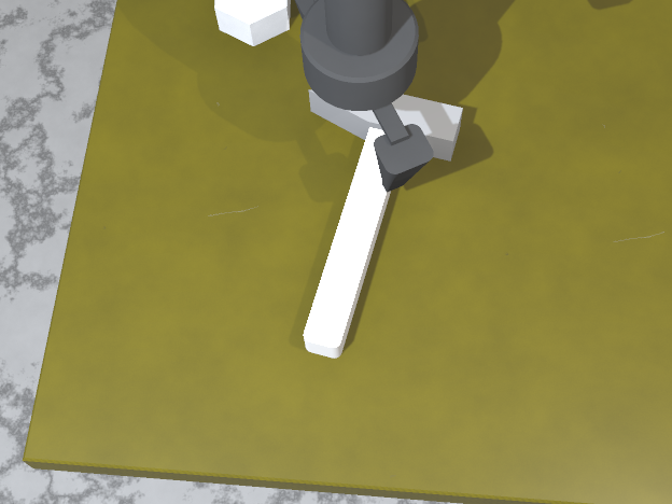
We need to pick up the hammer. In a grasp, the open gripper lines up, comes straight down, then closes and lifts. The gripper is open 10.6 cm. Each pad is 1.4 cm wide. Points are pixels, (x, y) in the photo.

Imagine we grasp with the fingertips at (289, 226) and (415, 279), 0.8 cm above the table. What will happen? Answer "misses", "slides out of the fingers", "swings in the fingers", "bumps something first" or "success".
swings in the fingers
